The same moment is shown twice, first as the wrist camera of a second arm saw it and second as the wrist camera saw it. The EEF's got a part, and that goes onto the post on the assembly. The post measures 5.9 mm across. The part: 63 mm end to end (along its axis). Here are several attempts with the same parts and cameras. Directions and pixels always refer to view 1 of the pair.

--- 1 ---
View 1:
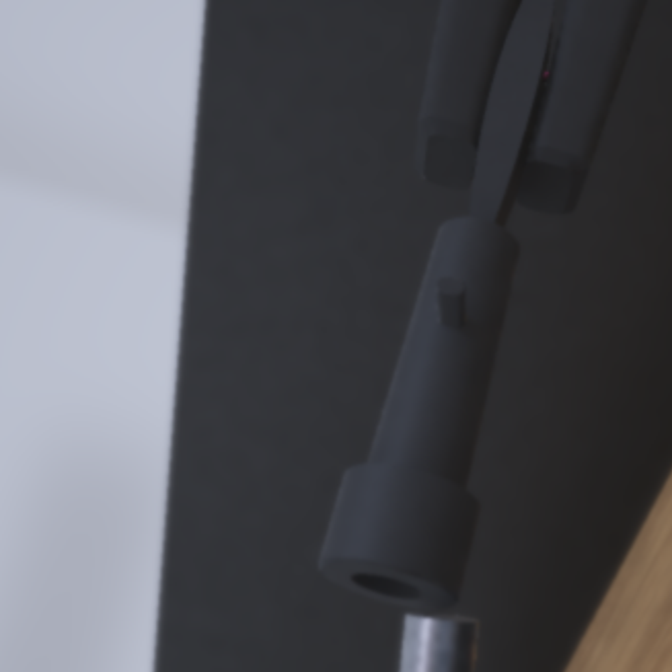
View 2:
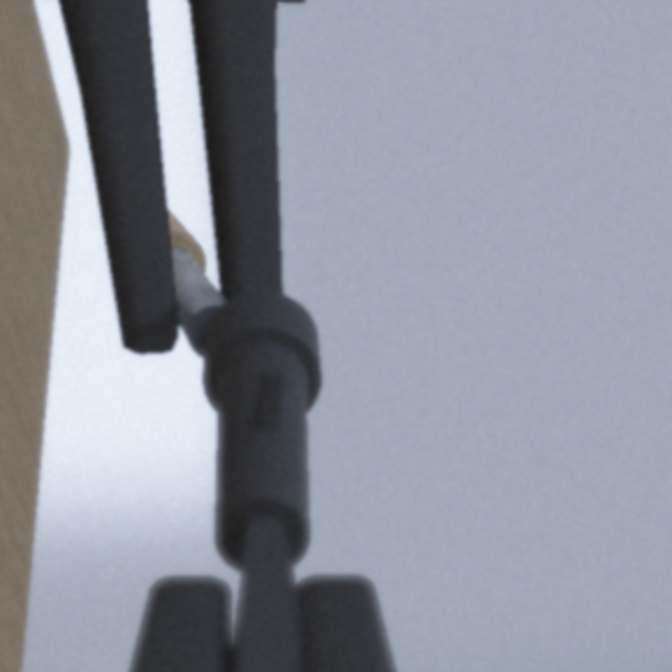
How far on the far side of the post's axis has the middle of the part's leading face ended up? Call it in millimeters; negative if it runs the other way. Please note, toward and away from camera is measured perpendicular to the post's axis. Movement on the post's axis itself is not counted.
0.6
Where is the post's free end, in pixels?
(442, 617)
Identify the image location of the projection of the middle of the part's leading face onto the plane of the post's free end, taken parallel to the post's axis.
(385, 611)

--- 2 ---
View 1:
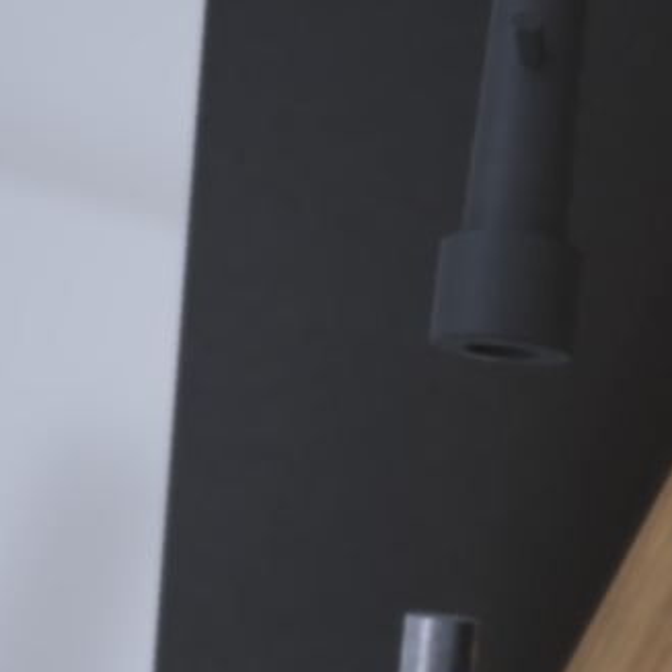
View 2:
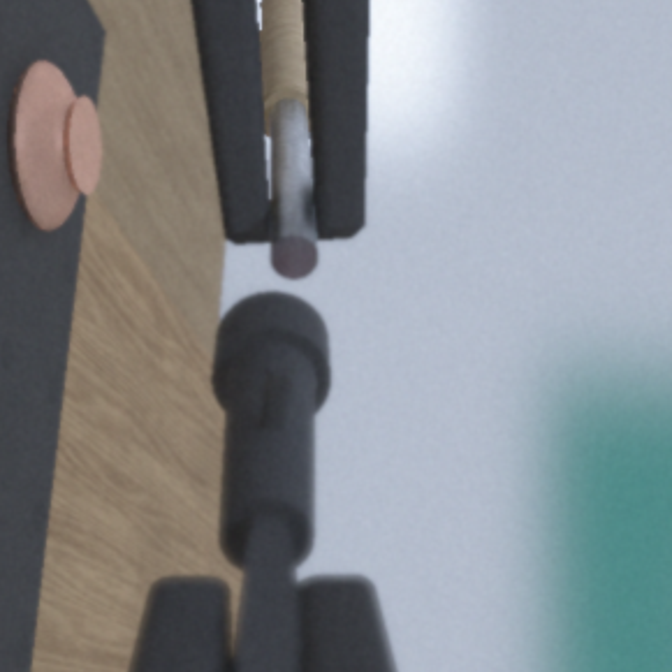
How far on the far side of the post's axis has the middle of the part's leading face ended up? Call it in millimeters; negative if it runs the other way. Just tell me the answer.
-0.5
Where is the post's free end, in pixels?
(442, 617)
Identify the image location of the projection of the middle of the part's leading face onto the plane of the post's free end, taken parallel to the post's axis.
(474, 620)
